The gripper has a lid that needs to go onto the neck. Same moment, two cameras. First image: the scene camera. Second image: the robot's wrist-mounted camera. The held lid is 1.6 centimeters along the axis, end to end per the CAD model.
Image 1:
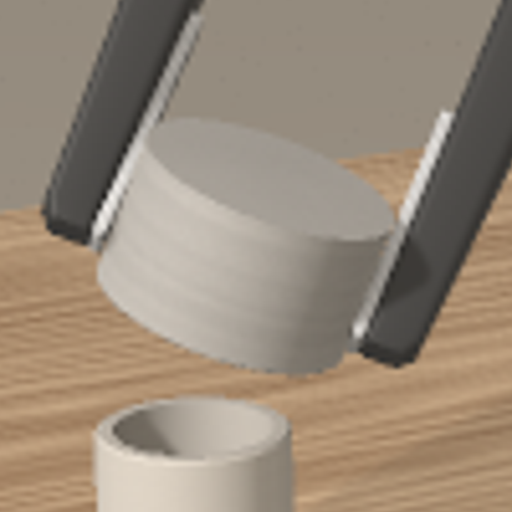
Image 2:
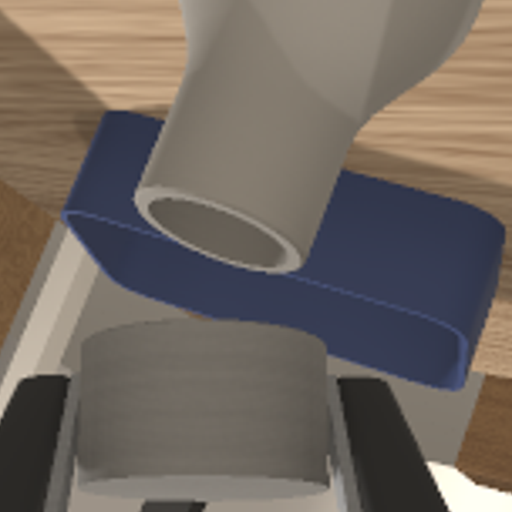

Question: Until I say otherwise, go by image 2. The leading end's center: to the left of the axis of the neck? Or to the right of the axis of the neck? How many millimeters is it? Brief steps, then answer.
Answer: Leading end at (203, 348), neck at (217, 234)
Gap along the axis ≈ 13.1 mm
Pushed straight on, it lands at (244, 245)
Its miss has a component of 28.6 px right
Scale that way ≈ 8.67 px/mm
Offset = 28.6 / 8.67 = 3.3 mm
Answer: 3.3 mm right
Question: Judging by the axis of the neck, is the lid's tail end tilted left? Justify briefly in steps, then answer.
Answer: Leading end at (203, 348)
10 mm back along its center line: (203, 435)
If it were straight, that would be at (171, 429)
The difference has a component of 31.4 px right
At about 8.96 px/mm, that's 31.4 / 8.96 = 3.5 mm
Its tail end leans asin(3.5 / 10) = 20° that way, so its leading end points left
Answer: No
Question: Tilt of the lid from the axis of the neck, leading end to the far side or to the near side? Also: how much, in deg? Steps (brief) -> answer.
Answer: If it were straight, the lid would be seen about 78° from end-on
It's seen about 77° from end-on
Its tail end leans 78 - 77 = 1° to the near side, so its leading end points to the far side
Answer: 1° to the far side
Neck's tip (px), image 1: (193, 428)
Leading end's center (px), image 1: (220, 313)
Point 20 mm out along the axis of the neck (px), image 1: (189, 249)
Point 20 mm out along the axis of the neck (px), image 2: (154, 392)
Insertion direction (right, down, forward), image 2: [0.36, -0.91, 0.19]
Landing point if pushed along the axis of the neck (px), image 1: (222, 430)
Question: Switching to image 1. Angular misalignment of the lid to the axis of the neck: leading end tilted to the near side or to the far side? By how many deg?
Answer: 4° to the far side
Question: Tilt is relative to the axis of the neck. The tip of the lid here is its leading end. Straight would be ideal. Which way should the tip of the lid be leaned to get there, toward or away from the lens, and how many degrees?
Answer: Toward the lens, 4°
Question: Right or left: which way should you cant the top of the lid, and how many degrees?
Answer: Left, 20 degrees
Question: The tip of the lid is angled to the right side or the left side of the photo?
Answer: It is angled to the left side.
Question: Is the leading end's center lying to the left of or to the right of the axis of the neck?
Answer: Right
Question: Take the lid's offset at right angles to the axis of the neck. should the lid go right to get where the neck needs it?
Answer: no
